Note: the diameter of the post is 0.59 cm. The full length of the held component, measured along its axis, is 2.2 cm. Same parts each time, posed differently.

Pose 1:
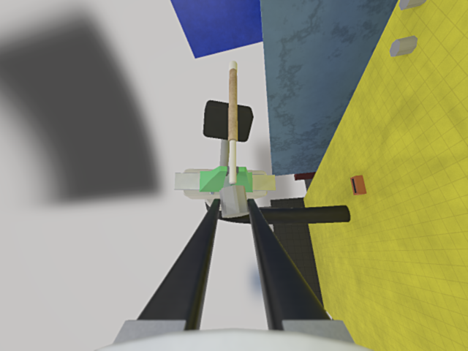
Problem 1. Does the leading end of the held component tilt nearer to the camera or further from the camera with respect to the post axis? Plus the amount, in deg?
0°

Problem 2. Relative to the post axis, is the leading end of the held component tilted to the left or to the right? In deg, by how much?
8° left

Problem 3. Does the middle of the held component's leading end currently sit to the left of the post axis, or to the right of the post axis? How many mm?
0 mm

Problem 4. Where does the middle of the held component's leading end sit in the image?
[232, 189]

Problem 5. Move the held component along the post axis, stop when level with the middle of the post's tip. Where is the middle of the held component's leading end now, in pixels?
[232, 185]

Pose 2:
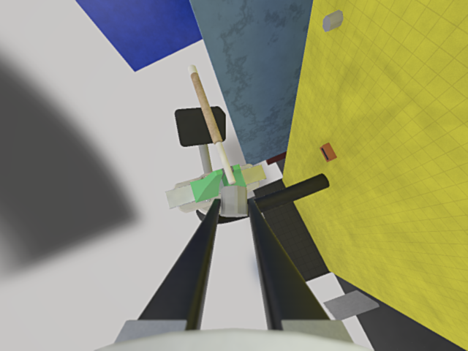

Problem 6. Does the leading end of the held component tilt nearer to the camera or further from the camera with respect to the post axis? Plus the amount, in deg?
2° further

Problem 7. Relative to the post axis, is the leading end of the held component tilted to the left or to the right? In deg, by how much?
19° right

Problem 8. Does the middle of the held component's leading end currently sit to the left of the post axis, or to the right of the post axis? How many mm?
0 mm

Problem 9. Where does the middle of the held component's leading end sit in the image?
[234, 189]

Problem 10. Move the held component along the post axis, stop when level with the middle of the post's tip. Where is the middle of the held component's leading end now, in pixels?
[232, 184]

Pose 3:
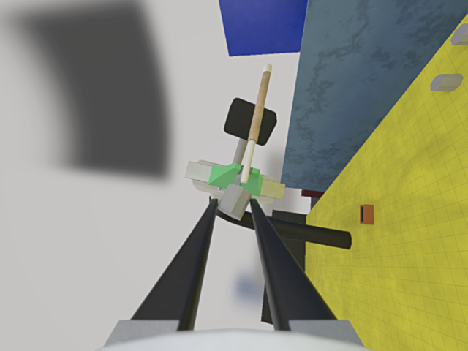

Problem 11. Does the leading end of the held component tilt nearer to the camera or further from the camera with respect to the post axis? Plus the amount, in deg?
0°

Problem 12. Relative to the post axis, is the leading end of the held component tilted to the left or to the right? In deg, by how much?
15° right

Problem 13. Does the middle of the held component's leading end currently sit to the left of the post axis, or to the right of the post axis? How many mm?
1 mm left

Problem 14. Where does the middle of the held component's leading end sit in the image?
[240, 190]

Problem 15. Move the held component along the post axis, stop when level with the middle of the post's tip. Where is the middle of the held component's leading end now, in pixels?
[241, 184]

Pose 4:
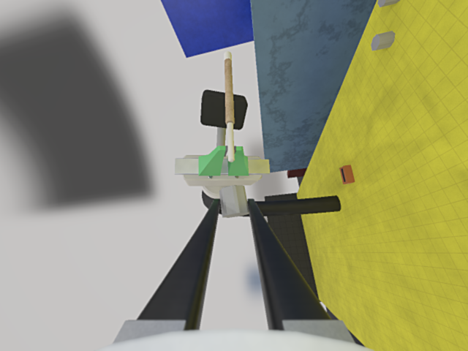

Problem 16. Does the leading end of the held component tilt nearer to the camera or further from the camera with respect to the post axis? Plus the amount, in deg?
0°

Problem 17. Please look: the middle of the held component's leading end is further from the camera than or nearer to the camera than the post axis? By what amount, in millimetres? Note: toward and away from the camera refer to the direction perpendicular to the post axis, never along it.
3 mm nearer

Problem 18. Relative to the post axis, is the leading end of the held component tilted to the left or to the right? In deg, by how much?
7° left

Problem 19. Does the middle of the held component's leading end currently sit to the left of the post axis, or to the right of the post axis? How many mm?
0 mm

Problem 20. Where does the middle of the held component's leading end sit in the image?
[232, 189]

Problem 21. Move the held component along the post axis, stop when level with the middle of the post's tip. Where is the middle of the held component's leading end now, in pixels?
[231, 159]

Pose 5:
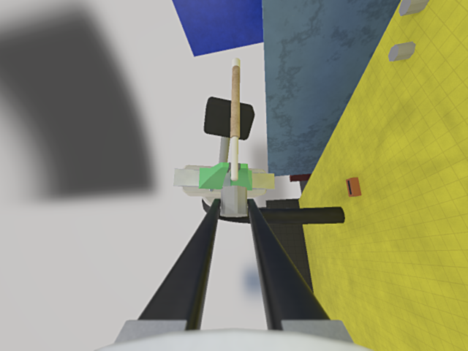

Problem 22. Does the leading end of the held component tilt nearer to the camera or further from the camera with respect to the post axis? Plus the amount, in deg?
0°

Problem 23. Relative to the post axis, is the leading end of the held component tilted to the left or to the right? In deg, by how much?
1° left

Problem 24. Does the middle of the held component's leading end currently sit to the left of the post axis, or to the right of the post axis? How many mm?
0 mm

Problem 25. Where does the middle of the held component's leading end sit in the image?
[234, 189]

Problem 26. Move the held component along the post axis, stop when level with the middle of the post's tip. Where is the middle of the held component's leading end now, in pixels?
[234, 182]

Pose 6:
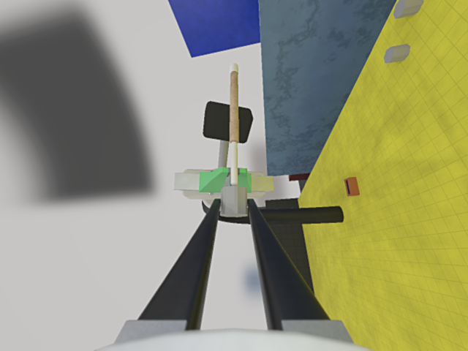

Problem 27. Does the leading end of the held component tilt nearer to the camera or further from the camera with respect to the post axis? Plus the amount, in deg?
0°

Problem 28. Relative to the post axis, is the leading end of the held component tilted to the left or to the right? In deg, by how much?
0°

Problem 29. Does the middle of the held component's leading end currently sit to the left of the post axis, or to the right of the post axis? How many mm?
0 mm

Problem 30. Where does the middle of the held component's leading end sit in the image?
[234, 189]

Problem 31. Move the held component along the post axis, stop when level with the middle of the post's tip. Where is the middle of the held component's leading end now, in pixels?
[234, 185]

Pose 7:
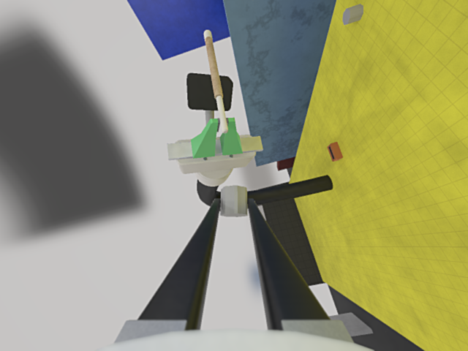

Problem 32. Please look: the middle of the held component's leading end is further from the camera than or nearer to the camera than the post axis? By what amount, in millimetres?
4 mm further

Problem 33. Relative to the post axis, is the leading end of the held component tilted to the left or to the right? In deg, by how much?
10° right

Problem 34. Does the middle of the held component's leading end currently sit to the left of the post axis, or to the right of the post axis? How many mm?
1 mm left

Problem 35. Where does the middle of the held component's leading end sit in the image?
[234, 189]

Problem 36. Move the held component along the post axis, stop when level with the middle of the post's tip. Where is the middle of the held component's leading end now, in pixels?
[224, 135]

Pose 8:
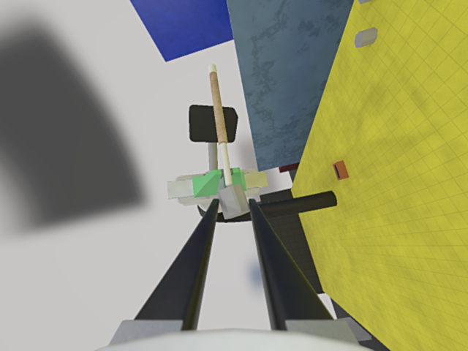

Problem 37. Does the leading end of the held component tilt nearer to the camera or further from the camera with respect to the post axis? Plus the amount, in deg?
1° nearer

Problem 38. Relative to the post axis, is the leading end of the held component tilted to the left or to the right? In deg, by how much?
10° left

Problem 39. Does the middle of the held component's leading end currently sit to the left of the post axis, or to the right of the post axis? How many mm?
0 mm

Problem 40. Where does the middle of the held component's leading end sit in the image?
[229, 189]

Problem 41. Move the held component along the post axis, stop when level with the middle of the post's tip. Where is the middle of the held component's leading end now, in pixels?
[229, 186]
